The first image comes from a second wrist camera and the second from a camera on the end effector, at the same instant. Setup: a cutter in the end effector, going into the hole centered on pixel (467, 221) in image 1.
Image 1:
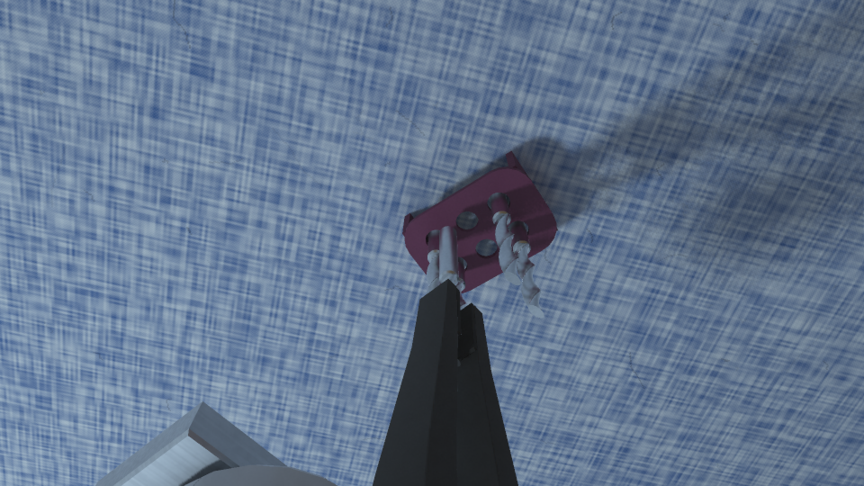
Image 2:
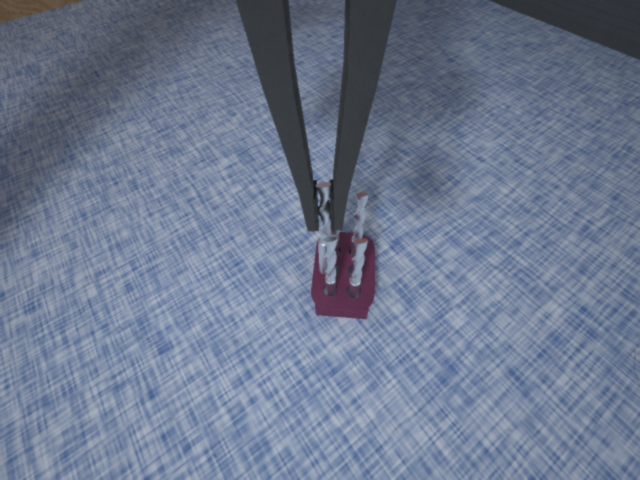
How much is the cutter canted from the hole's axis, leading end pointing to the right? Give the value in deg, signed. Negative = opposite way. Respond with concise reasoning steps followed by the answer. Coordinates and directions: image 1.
Leading end at (448, 233)
30 mm back along its center line: (448, 271)
If it were straight, that would be at (448, 270)
The difference has a component of 0.6 px to the right
At about 2.79 px/mm, that's 0.6 / 2.79 = 0.2 mm
Its rear end leans asin(0.2 / 30) = 0° that way
Answer: 0
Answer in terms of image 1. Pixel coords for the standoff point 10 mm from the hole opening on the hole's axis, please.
(467, 232)
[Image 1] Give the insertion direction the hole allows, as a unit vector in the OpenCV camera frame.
[0.02, -0.46, 0.89]
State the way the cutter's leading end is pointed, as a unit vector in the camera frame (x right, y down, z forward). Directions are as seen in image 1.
[0.01, -0.47, 0.88]
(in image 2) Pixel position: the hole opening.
(332, 268)
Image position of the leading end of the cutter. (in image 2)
(324, 270)
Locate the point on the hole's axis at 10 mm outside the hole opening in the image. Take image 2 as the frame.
(332, 261)
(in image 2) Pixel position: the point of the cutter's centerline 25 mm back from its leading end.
(324, 250)
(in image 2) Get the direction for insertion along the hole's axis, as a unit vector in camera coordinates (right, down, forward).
[0.03, 0.55, 0.84]
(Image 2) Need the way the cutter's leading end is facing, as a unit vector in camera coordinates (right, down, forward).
[0.02, 0.55, 0.84]
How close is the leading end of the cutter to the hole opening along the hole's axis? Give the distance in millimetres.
10.1 mm
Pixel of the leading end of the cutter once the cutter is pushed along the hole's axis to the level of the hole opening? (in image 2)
(325, 277)
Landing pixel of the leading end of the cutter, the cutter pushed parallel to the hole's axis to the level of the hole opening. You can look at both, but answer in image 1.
(447, 222)
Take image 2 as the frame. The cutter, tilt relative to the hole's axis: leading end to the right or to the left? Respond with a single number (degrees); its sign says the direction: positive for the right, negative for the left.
-1
